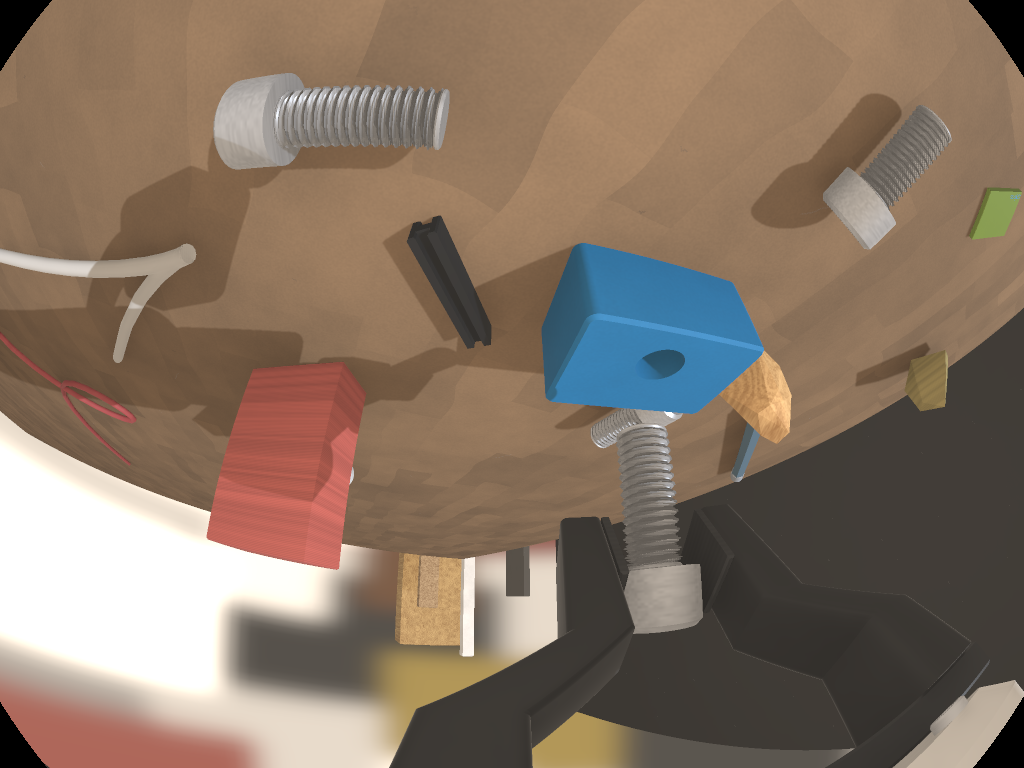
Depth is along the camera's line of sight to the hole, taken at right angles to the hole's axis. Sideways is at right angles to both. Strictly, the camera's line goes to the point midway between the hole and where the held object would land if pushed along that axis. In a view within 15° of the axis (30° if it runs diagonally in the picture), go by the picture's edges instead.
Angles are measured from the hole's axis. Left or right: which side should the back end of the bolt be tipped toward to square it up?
Right

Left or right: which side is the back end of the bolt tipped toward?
Left

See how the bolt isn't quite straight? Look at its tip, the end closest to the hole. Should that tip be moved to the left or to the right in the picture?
Left

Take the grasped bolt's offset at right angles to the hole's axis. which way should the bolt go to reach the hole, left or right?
right

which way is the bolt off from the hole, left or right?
left

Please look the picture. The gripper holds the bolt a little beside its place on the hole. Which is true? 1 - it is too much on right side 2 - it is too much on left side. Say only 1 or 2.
2
